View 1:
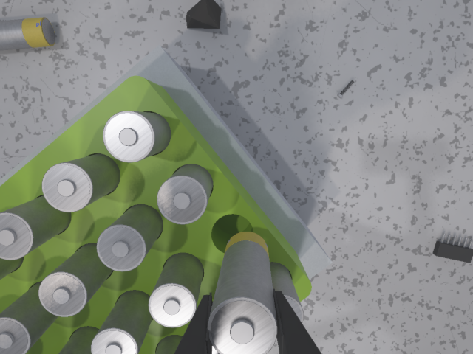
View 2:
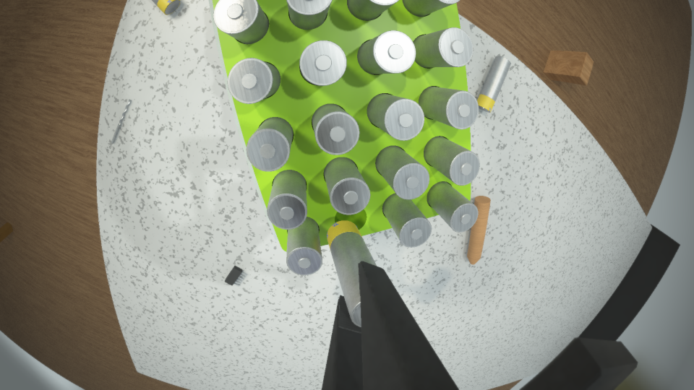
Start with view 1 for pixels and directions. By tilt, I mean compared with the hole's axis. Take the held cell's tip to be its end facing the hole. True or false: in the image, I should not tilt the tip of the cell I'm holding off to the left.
False

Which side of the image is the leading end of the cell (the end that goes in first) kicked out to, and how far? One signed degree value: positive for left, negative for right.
-3°

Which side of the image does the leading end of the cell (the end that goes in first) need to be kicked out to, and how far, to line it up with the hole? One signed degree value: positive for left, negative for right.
3°

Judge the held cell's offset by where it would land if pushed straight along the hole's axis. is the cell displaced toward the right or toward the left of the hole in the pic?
toward the right

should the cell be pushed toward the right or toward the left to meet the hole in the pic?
toward the left

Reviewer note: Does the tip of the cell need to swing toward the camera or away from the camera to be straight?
The tip needs to swing 2° toward the camera.

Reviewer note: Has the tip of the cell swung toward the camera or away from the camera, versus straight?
The tip has swung 2° away from the camera.

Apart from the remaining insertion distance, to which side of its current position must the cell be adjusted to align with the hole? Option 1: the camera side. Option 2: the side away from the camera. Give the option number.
1

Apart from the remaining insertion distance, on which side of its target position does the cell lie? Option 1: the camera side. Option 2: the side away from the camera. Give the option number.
2
